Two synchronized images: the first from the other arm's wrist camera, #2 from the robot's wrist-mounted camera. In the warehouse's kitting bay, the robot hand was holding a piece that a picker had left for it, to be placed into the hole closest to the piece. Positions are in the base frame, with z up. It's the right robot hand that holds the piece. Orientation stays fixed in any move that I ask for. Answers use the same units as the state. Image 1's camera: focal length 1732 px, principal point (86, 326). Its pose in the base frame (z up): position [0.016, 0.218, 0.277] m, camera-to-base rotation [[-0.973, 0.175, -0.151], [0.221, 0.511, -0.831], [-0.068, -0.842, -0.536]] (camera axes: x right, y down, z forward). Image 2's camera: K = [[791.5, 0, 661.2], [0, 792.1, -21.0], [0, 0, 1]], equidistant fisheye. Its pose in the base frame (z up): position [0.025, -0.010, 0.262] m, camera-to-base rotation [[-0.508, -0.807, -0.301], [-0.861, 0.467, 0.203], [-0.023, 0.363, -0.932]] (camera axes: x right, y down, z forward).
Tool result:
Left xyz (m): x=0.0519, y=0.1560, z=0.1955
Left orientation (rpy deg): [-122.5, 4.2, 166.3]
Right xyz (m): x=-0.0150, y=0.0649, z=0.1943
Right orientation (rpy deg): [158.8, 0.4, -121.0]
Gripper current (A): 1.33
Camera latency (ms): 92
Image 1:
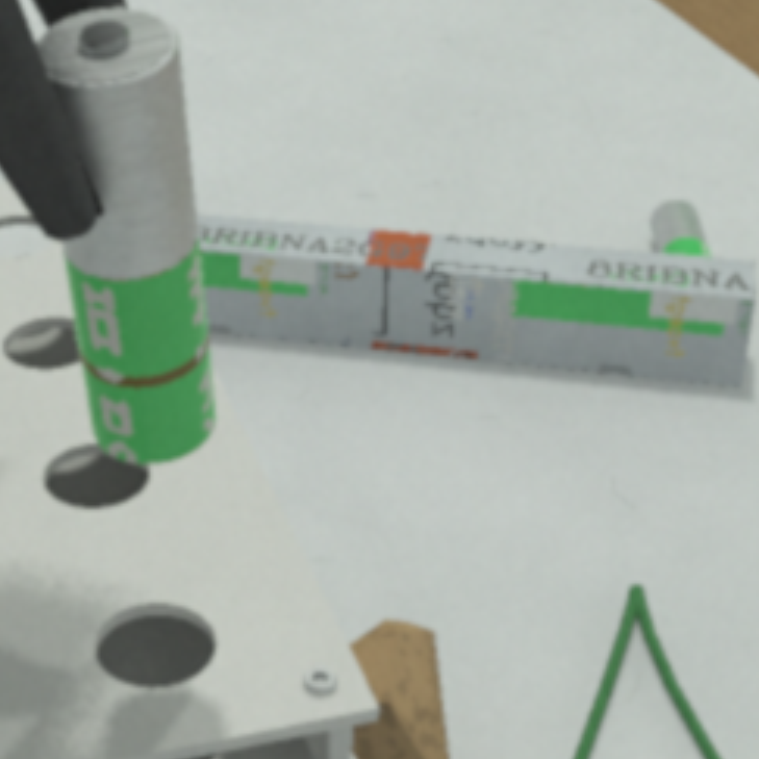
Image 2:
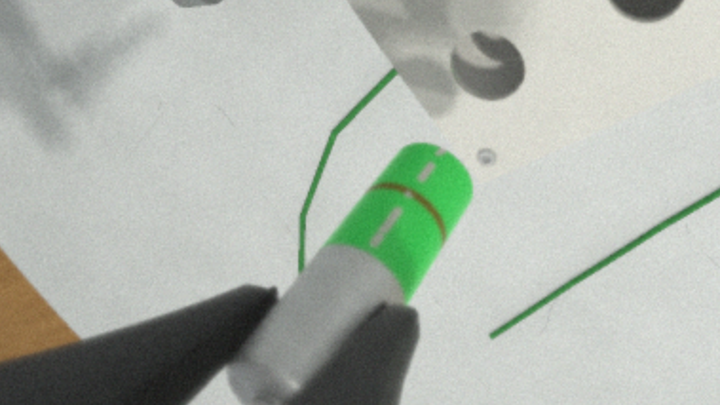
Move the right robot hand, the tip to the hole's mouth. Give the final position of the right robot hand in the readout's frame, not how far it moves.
x=-0.0140, y=0.0627, z=0.1586
